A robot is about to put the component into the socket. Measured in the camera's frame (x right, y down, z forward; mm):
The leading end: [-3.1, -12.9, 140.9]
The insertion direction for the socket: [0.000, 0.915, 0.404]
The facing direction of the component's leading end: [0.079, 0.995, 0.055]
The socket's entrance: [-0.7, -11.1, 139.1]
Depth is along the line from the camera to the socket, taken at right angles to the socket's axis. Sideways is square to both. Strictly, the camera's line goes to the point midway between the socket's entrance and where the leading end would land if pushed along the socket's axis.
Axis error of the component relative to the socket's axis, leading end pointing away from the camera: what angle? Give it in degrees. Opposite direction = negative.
-21
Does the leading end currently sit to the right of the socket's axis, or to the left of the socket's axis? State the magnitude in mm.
left, 2.4 mm
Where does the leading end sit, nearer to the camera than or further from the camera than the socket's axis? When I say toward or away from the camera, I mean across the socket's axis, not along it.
further
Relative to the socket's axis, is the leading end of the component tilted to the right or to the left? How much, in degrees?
right, 4°
